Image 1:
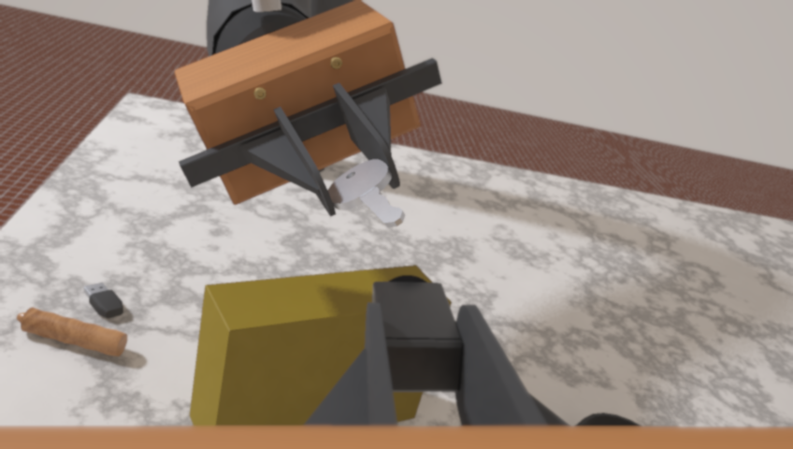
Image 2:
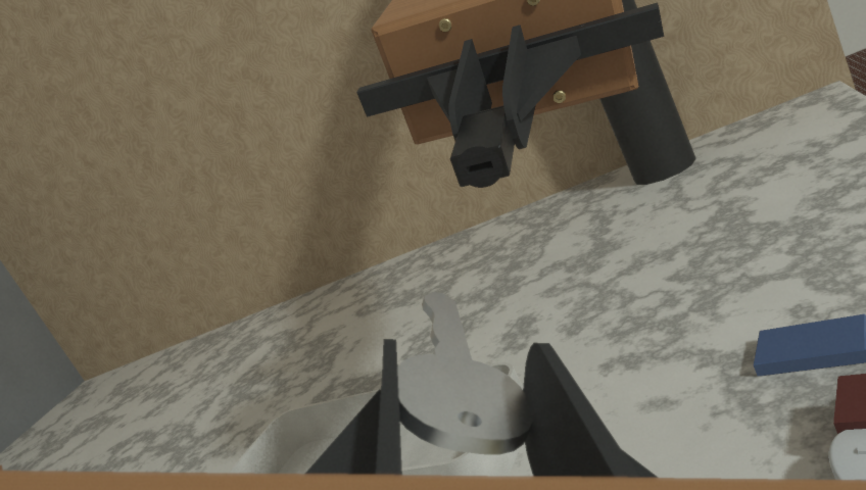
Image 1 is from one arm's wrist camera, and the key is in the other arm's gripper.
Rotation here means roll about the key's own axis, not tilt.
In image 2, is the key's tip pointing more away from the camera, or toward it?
away
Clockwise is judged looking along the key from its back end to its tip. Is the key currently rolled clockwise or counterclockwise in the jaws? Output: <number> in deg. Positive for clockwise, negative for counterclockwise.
10.4
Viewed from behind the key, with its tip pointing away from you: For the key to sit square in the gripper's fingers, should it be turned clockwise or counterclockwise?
counterclockwise
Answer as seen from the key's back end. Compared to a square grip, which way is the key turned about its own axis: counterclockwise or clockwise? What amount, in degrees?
10.4° clockwise
